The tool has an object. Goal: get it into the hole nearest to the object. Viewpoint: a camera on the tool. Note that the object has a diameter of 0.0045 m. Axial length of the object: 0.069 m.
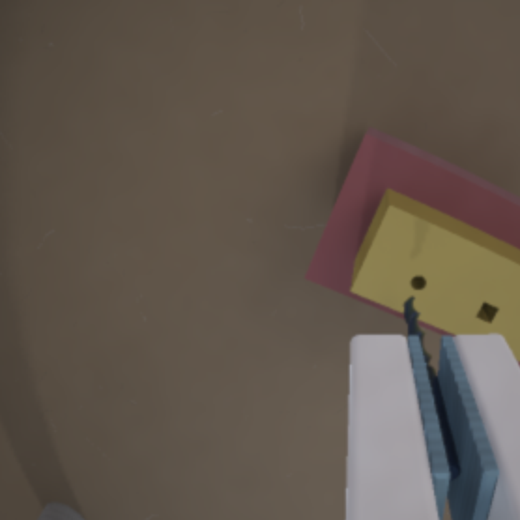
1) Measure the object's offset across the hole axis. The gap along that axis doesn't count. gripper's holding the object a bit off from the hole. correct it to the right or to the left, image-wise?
to the right
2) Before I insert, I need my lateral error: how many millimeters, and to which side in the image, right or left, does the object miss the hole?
4 mm, left
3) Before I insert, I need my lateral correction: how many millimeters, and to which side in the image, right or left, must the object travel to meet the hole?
4 mm, right
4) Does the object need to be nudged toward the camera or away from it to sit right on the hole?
Toward it
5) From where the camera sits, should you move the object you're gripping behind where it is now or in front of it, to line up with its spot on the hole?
In front
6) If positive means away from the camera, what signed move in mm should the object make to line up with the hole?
-2 mm
